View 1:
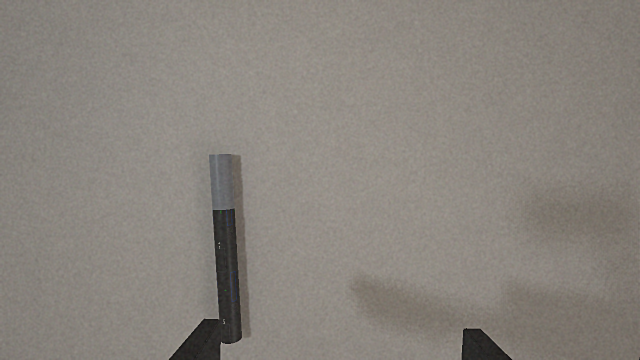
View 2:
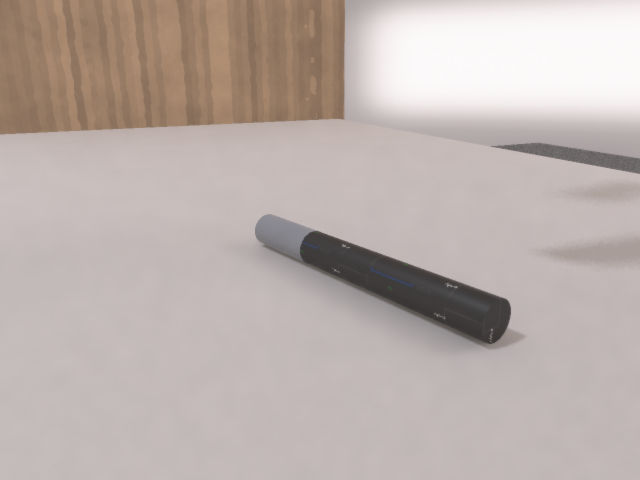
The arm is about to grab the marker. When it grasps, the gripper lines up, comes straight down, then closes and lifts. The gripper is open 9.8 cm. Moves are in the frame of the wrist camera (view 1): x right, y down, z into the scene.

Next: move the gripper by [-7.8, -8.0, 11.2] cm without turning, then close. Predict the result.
It's held firmly, and lifts cleanly.

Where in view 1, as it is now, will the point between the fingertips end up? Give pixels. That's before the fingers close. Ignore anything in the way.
[225, 162]

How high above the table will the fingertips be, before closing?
0.8 cm

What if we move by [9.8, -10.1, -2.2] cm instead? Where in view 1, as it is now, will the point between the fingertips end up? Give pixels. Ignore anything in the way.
[631, 80]

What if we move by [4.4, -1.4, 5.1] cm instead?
[414, 275]

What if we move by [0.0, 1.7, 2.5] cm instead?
[337, 353]

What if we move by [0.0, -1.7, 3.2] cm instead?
[337, 280]

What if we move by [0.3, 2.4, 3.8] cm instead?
[341, 355]

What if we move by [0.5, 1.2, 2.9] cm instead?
[347, 340]
